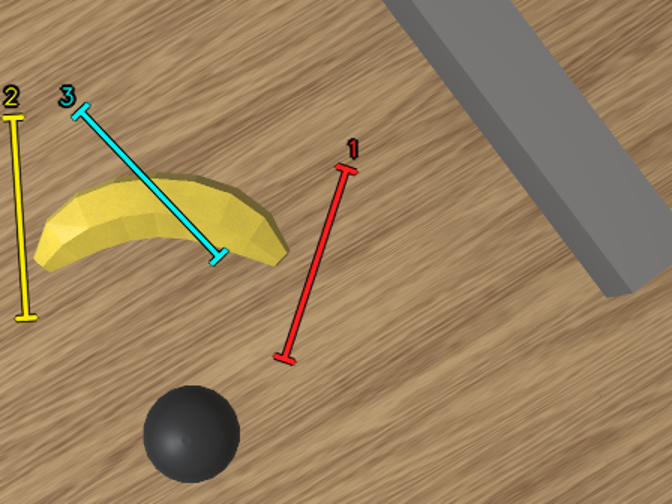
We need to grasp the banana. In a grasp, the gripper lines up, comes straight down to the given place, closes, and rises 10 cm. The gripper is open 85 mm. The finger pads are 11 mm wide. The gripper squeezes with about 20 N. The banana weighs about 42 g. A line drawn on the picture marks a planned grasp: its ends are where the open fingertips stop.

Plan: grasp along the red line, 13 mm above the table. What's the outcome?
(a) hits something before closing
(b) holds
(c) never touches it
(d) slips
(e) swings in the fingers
c
